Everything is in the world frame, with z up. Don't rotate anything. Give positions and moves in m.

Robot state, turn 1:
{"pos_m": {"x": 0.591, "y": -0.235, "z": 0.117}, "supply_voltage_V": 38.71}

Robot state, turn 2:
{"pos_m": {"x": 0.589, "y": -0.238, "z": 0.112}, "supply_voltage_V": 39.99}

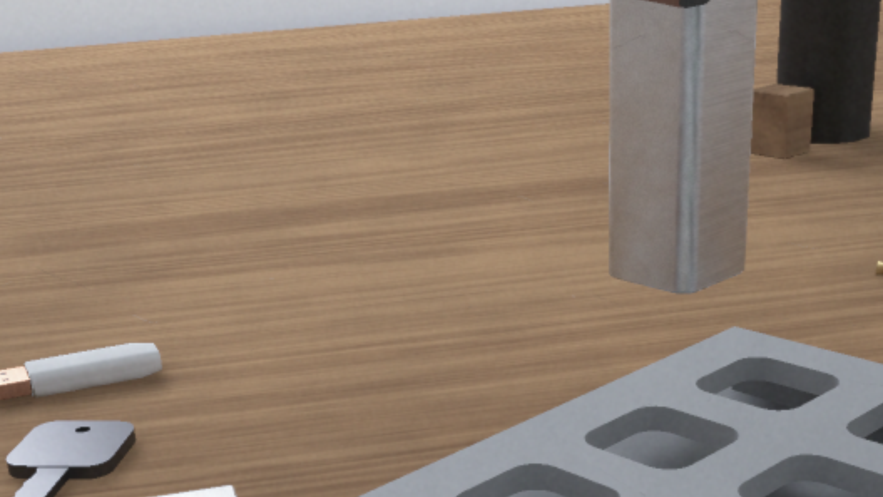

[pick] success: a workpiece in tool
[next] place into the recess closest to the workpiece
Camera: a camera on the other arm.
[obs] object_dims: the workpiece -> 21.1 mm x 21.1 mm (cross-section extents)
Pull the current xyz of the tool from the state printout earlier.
{"x": 0.589, "y": -0.238, "z": 0.112}
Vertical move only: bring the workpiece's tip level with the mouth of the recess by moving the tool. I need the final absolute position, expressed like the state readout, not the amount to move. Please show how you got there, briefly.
Now at {"x": 0.589, "y": -0.238, "z": 0.112}
Move by {"x": 0.000, "y": 0.000, "z": -0.036}
x: 0.589 + 0.000 = 0.589
y: -0.238 + 0.000 = -0.238
z: 0.112 - 0.036 = 0.076
Answer: {"x": 0.589, "y": -0.238, "z": 0.076}
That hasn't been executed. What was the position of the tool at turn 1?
{"x": 0.591, "y": -0.235, "z": 0.117}
